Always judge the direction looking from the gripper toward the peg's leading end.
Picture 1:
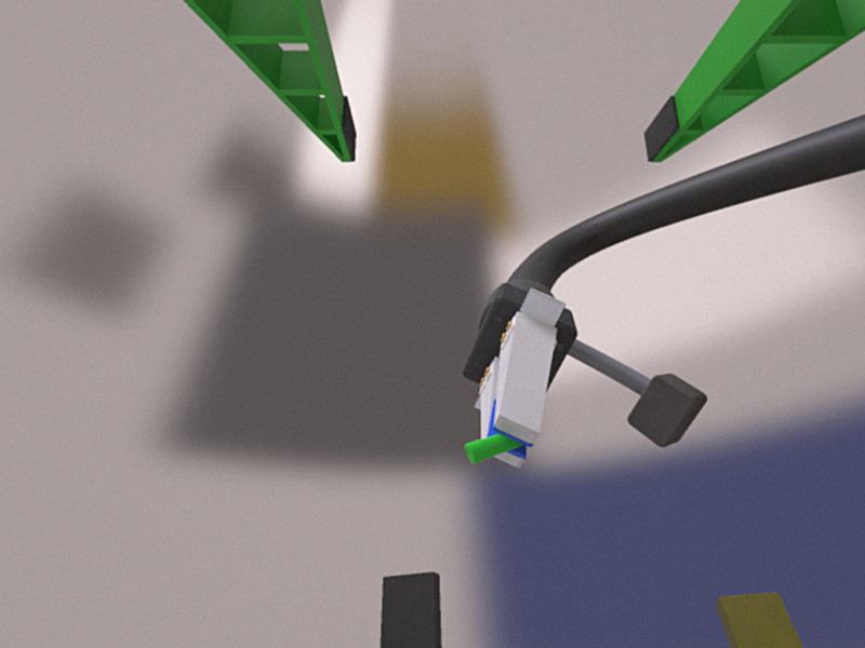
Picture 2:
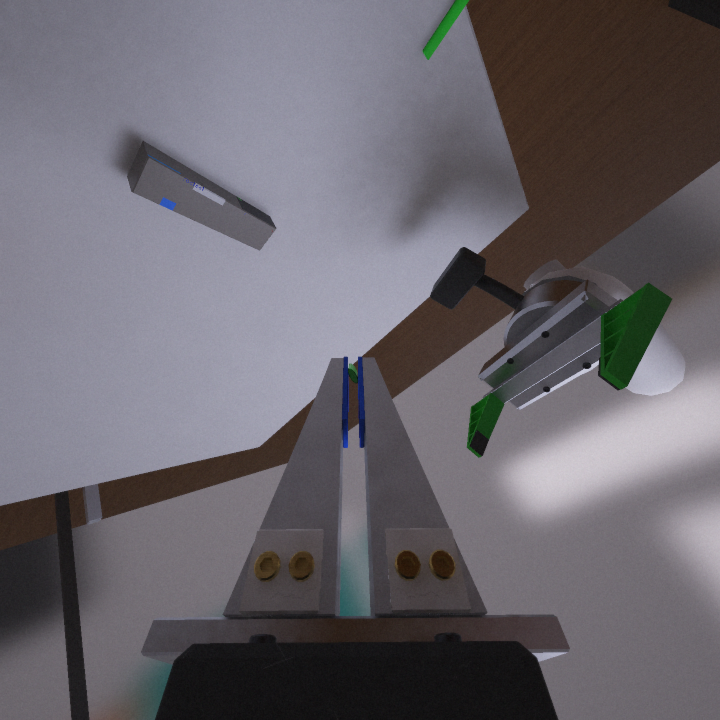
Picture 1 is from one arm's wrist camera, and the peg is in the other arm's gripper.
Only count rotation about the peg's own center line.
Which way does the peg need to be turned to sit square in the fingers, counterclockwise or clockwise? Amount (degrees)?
Clockwise, 29.2 degrees
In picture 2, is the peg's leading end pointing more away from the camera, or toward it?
Away
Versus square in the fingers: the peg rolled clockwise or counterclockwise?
Counterclockwise
